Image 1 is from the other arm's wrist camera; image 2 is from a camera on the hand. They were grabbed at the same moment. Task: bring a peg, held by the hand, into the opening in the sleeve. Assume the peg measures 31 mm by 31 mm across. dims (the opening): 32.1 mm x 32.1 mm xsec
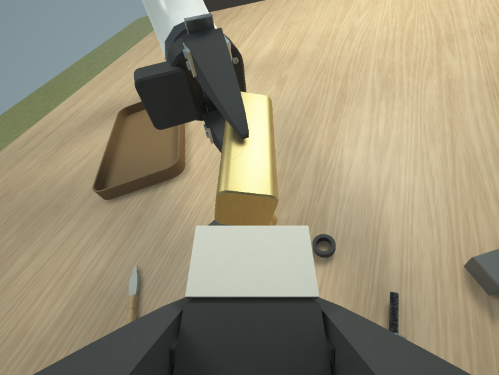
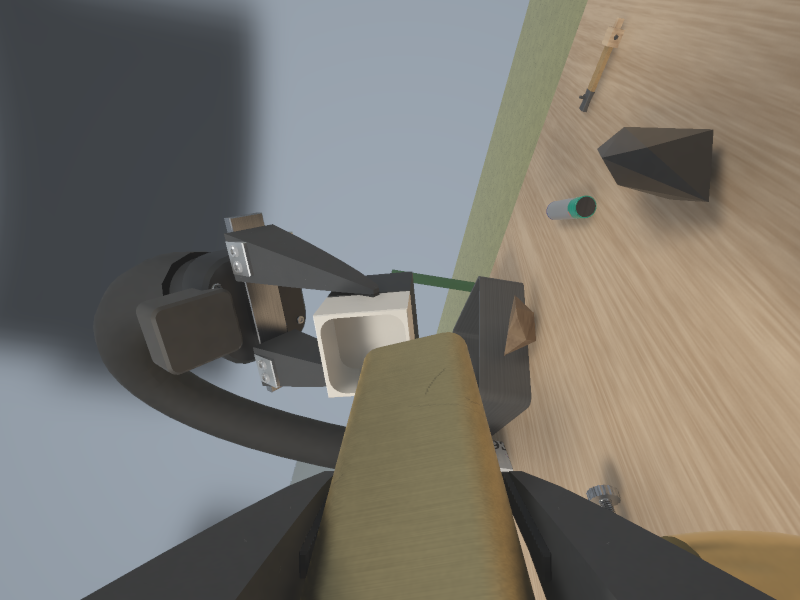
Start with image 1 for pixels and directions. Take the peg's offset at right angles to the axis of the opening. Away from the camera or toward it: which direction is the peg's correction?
Toward the camera.
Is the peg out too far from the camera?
Yes
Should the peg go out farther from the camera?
No
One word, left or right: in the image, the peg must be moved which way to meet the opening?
right
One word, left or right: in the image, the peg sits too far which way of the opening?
left
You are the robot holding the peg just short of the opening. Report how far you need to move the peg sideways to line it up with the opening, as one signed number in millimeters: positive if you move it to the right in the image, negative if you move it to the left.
+3.4 mm
